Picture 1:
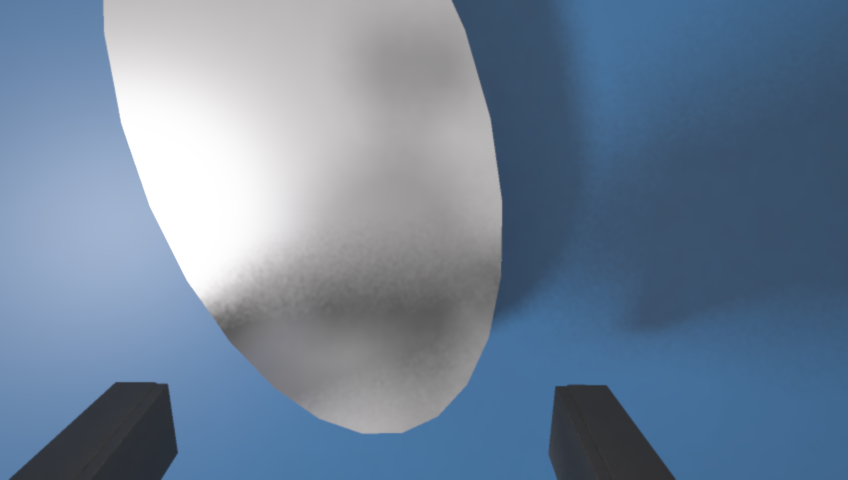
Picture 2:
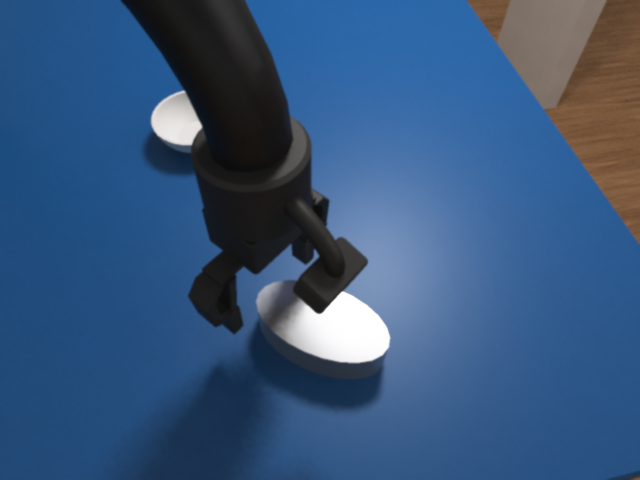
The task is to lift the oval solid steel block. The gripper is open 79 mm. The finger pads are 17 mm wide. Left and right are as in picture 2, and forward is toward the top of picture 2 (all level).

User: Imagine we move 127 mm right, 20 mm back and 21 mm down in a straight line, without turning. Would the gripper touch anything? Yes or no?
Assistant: Yes
